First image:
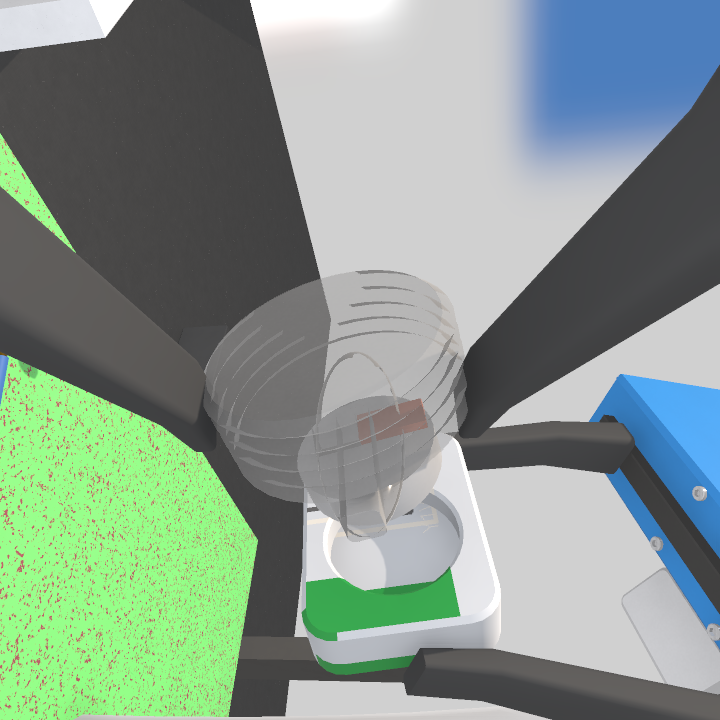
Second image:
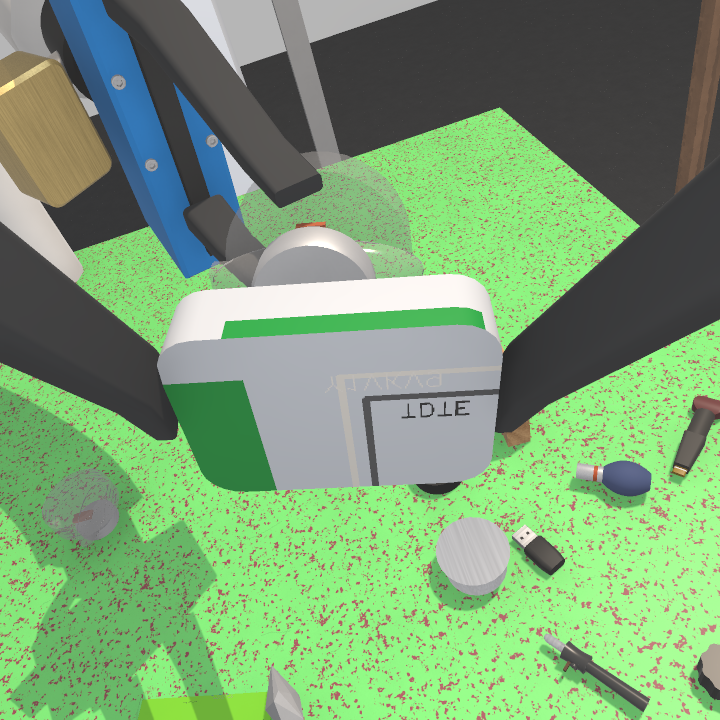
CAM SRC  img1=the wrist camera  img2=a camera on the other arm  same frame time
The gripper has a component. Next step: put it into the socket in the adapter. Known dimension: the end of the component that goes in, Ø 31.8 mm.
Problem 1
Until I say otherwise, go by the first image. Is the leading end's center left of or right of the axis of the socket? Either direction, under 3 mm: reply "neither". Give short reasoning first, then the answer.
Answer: Leading end at [376, 472], socket at [392, 532]
Gap along the axis ≈ 24.8 mm
Pushed straight in, it lands at [387, 540]
Its miss has a component of 6.0 px left
Scale that way ≈ 3.9 px/mm
Offset = 6.0 / 3.9 = 1.5 mm
=> neither
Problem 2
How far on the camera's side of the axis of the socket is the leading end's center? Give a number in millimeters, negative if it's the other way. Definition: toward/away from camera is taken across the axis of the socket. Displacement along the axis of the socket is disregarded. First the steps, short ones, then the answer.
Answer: The first image: leading end at [376, 472], socket at [392, 532]
The second image: leading end at [313, 301], socket at [315, 365]
Let g be the gap along the axis, d the offset away from the first image's camera, and s the offset to the right in the first image
s ≈ -1.5 mm
In the first image it looks 13.9 mm out along the axis: 0.63 g + 0.78 d + 0.01 s = 13.9
In the second image it looks -1.9 mm across the axis (right is positive): 0.99 d - 0.16 s = -1.9
Solving: g = 24.8 mm, d = -2.2 mm
=> 2.2
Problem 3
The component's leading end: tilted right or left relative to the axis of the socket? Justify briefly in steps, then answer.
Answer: Leading end at [376, 472]
30 mm back along its center line: [336, 373]
If it were straight, that would be at [358, 368]
The difference has a component of 22.8 px left
At about 4.9 px/mm, that's 22.8 / 4.9 = 4.7 mm
Its back end leans asin(4.7 / 30) = 9° that way, so its leading end points right
=> Right
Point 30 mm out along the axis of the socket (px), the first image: [378, 448]
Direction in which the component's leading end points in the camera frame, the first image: [0.29, 0.78, 0.56]
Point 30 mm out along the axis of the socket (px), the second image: [322, 283]
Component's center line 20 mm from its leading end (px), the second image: [319, 265]
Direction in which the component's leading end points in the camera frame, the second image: [-0.02, 0.57, -0.82]
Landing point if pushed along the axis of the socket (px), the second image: [306, 370]
